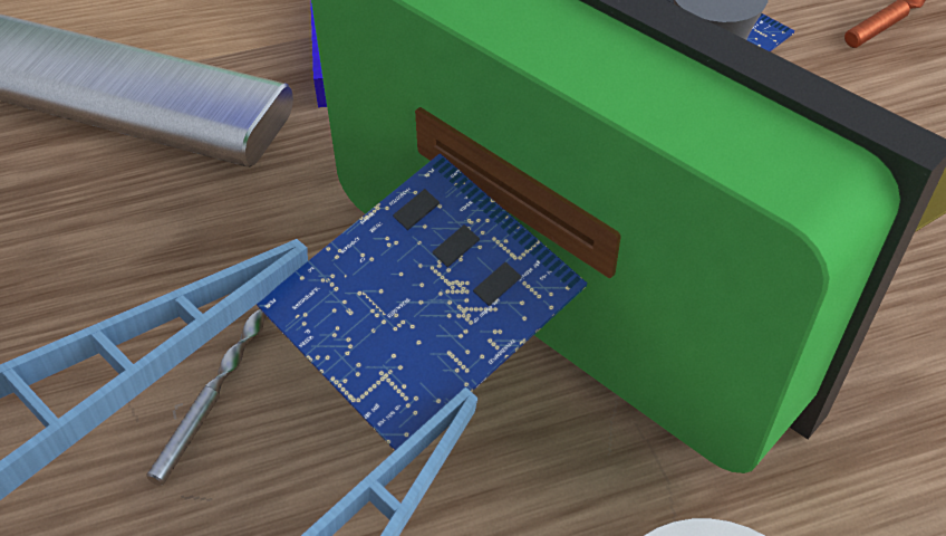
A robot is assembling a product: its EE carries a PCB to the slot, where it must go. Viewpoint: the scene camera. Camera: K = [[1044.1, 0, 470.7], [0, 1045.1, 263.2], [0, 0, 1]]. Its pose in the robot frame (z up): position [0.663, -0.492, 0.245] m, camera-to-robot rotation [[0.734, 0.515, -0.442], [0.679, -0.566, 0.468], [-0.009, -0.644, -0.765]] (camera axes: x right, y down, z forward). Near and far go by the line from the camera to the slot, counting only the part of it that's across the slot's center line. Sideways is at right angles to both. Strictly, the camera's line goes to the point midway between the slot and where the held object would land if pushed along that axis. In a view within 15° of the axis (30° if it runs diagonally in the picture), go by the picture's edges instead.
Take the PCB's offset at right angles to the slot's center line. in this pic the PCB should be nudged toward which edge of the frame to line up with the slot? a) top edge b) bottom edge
a
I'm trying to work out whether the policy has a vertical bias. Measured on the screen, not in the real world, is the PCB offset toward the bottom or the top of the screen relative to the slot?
Bottom
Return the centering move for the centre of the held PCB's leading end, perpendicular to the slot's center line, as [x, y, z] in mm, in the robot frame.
[-5.1, 0.0, 1.5]
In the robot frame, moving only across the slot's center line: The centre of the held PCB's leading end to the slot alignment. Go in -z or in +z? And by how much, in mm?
+z, 2 mm
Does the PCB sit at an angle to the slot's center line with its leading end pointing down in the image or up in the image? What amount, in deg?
Up, 1.3°
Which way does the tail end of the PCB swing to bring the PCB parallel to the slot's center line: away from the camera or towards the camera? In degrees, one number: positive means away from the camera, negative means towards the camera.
-11.3
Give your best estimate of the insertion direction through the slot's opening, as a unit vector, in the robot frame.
[0.00, 1.00, 0.00]
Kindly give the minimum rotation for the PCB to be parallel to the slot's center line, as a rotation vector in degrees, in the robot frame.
[-10, 0, 5]
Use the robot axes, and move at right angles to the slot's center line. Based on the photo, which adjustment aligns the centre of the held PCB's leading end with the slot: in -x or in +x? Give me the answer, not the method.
-x
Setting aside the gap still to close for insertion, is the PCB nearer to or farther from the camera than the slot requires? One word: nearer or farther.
nearer
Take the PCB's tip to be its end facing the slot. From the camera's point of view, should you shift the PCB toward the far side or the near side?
The far side
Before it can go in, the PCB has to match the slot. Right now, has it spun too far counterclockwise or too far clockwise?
clockwise
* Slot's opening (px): (509, 191)
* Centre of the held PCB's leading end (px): (511, 217)
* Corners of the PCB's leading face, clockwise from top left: (441, 154), (586, 281), (585, 284), (442, 157)
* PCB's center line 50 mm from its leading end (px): (354, 352)
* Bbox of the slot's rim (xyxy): [434, 139, 592, 247]
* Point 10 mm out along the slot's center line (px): (482, 213)
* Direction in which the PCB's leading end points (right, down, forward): [0.72, -0.63, 0.29]
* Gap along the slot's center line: 5 mm
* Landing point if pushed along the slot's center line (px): (525, 205)
